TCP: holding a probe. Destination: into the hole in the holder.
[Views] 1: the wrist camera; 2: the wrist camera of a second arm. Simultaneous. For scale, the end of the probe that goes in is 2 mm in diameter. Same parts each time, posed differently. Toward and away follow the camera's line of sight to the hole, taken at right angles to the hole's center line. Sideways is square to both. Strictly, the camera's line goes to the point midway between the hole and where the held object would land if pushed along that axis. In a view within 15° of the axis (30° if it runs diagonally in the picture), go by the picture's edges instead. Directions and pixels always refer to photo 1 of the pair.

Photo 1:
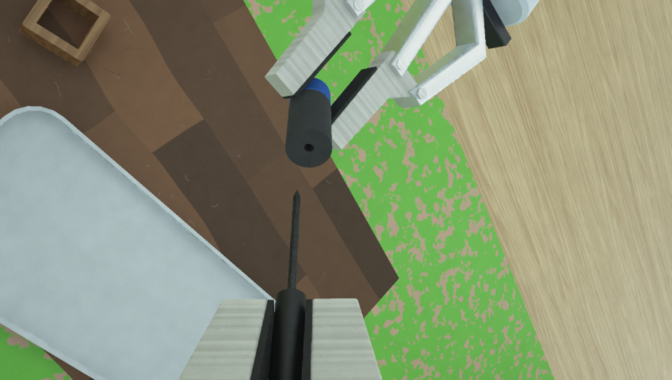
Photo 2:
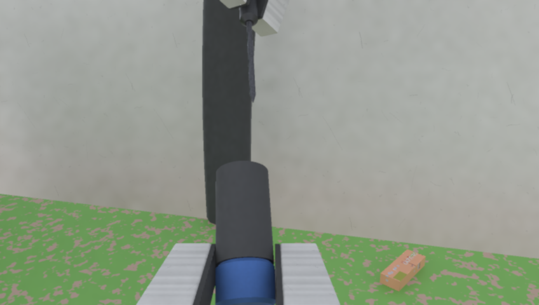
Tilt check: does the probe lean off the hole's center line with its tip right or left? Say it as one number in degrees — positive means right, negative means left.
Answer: 0
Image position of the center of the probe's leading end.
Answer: (297, 190)
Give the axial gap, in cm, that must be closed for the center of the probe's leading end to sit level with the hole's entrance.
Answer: 2.5 cm

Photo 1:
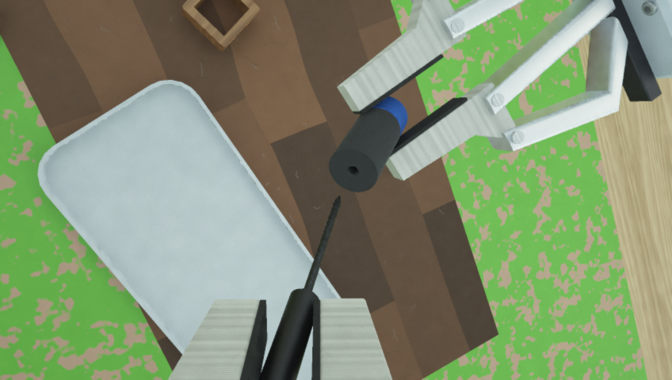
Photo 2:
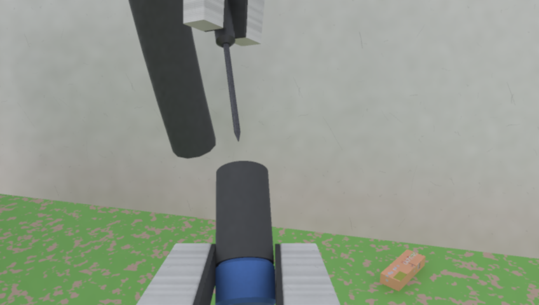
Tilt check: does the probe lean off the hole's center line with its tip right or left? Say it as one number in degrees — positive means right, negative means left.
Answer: -8
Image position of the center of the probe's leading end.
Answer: (339, 195)
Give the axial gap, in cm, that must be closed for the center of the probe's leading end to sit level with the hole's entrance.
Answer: 1.1 cm

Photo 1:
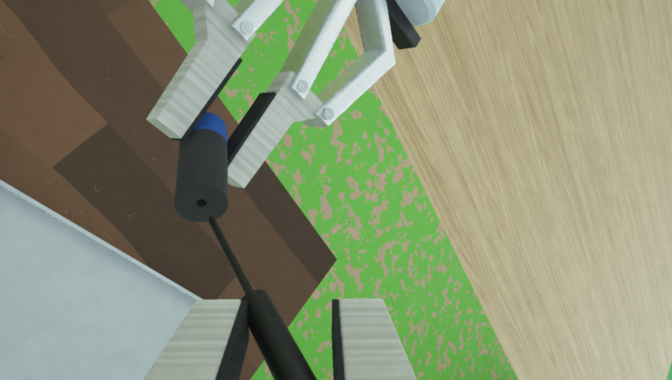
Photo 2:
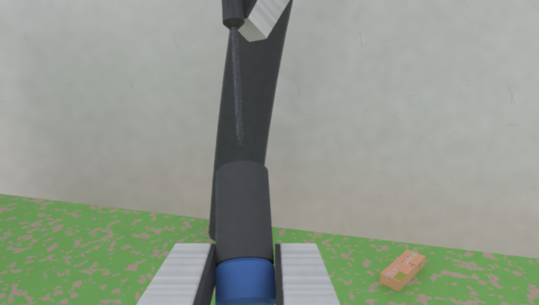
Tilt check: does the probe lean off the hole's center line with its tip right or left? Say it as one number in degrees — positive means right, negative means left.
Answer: -15
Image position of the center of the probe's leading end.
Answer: (209, 216)
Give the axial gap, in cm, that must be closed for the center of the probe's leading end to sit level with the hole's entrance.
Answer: 0.7 cm

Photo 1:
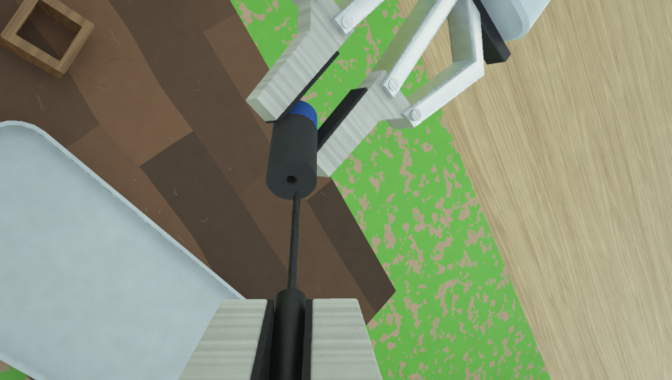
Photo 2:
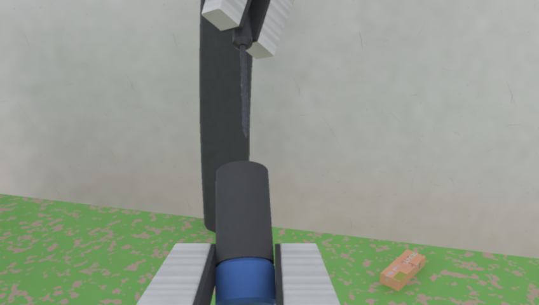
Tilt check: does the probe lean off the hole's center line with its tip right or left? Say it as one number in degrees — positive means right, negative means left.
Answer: 0
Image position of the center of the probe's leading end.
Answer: (297, 190)
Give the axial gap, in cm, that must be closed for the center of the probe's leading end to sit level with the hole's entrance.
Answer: 0.9 cm

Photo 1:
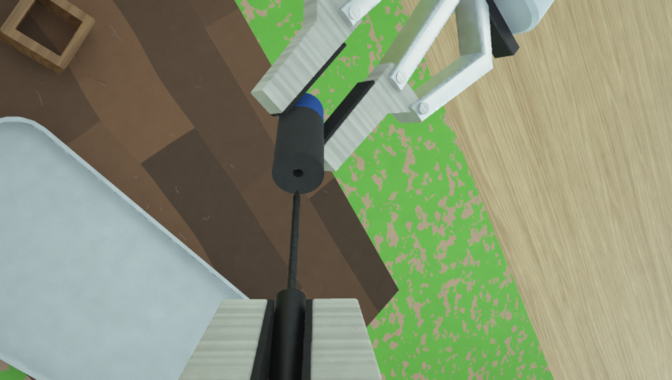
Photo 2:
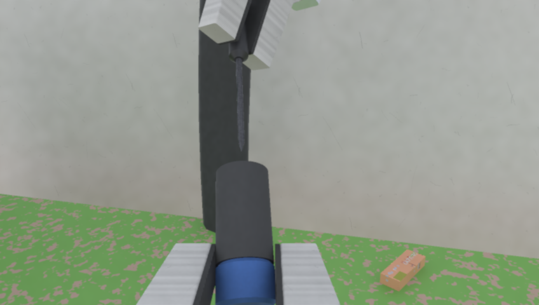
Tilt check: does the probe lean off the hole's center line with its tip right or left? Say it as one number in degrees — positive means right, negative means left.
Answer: 0
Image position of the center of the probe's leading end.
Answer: (297, 190)
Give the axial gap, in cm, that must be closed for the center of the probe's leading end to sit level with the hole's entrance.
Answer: 0.8 cm

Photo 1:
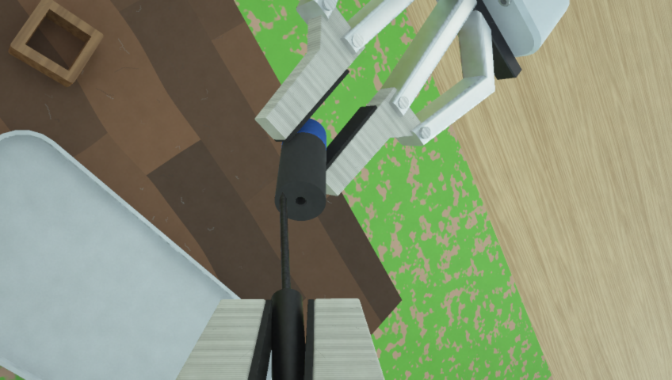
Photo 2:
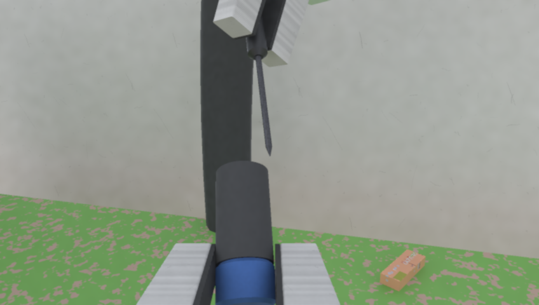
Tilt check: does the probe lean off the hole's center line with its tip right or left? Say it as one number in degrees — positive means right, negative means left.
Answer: -5
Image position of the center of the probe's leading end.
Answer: (282, 192)
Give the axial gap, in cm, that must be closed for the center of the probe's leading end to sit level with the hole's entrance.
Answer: 0.5 cm
